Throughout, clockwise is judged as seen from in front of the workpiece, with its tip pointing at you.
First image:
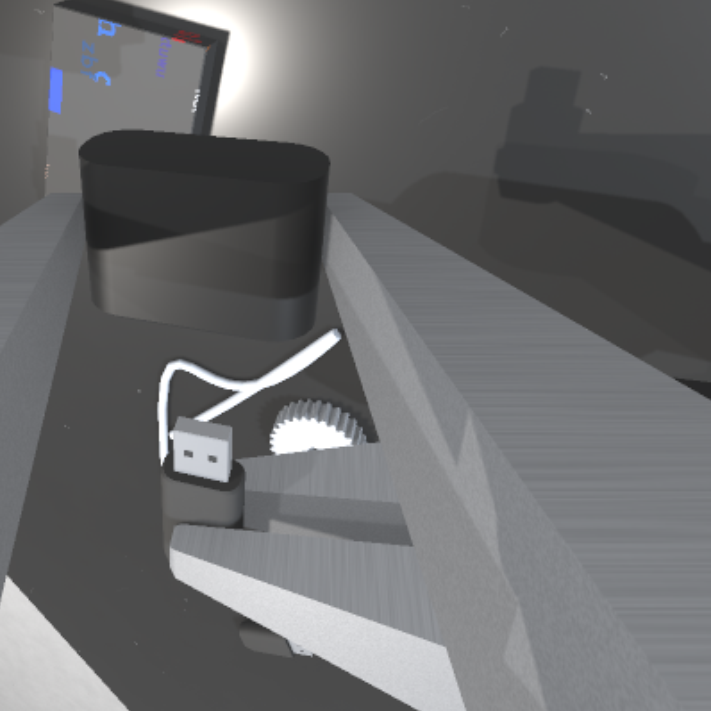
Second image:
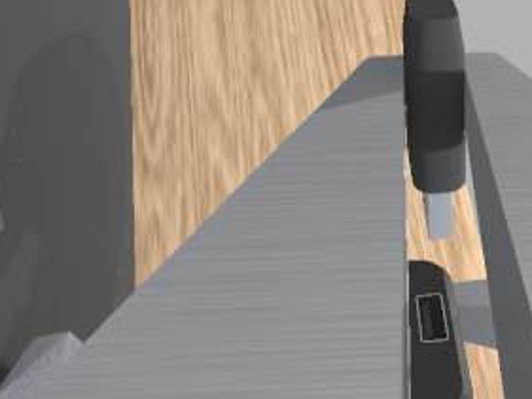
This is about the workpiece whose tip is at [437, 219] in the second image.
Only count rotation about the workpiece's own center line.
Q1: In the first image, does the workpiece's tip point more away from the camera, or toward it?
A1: Toward

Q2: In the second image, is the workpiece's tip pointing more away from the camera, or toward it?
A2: Away
